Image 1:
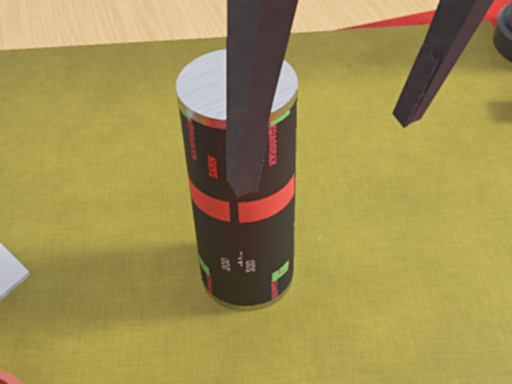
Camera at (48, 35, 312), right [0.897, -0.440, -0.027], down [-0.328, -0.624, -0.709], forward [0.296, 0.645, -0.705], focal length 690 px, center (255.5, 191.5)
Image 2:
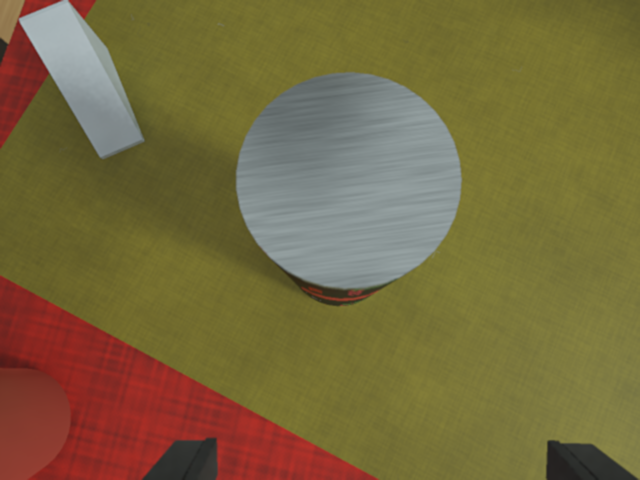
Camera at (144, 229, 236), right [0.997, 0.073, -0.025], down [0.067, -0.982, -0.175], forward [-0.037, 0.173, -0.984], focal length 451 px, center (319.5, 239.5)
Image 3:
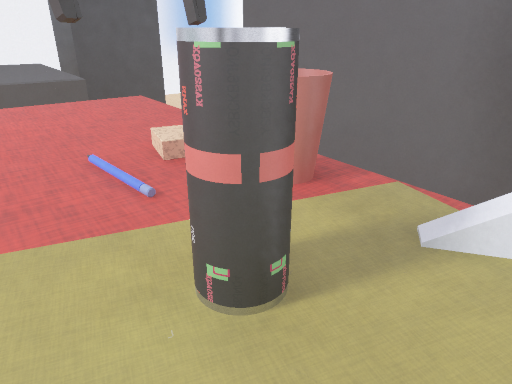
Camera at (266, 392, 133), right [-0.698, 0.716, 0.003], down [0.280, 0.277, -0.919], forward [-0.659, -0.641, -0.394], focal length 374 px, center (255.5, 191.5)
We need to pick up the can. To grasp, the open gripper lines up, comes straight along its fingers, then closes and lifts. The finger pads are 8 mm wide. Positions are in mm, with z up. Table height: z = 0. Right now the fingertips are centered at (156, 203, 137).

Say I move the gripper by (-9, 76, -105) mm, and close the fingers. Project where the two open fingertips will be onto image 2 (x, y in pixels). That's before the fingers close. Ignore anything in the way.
(273, 212) and (418, 212)

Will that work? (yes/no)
yes

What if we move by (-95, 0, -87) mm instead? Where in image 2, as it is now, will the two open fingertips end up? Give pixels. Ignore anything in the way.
(39, 372) and (203, 372)

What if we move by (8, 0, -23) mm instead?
(271, 431) and (534, 433)
